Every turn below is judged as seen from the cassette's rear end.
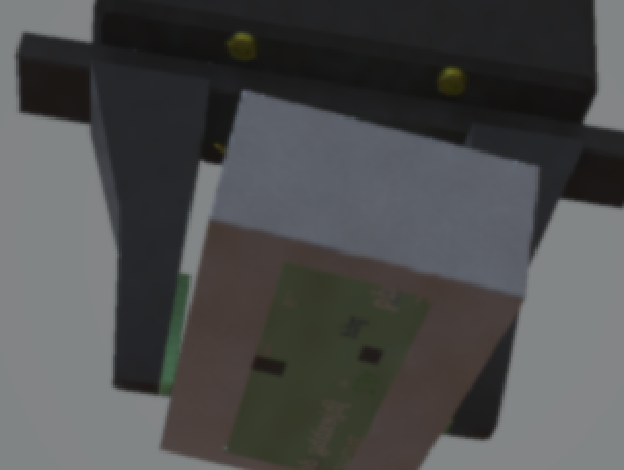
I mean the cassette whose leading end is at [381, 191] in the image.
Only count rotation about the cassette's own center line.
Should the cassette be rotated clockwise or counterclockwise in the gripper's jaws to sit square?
Clockwise

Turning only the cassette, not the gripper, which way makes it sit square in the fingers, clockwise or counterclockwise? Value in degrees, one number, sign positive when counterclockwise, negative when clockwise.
-5
